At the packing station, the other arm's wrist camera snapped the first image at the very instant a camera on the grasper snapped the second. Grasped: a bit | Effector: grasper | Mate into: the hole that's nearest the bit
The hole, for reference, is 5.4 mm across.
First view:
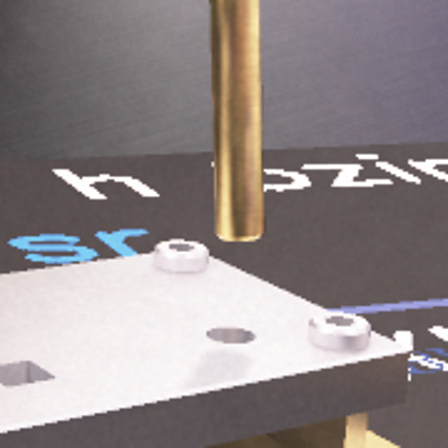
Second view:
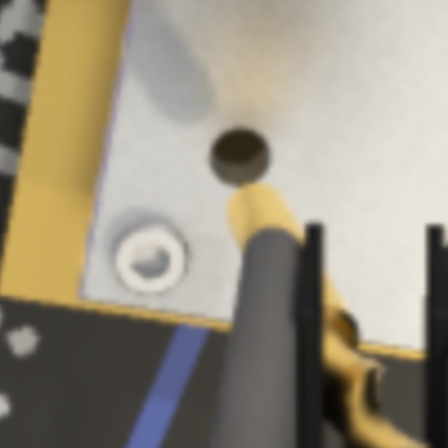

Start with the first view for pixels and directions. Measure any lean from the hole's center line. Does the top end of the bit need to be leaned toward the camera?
Yes

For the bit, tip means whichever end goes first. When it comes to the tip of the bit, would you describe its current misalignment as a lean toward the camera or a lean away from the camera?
Toward

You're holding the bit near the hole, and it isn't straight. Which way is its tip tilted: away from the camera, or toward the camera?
toward

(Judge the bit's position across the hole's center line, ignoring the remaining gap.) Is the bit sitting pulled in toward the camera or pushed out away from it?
Pushed out away from the camera, 1.4 mm.

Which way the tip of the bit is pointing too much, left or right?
It points too much to the right.
